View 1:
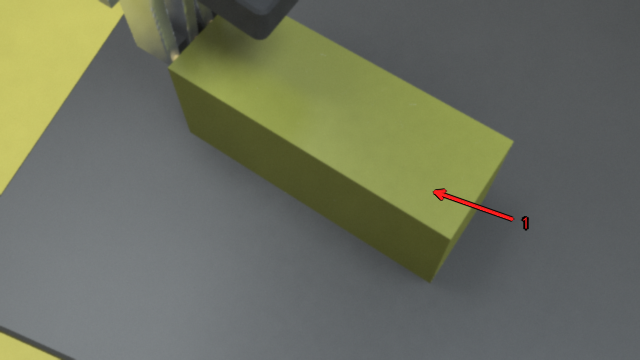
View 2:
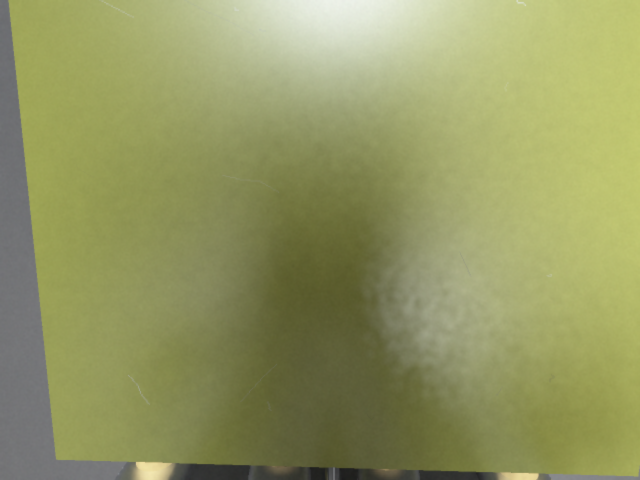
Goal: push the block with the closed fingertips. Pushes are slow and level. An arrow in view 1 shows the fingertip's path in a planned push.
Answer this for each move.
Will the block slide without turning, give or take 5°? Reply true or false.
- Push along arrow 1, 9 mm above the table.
true
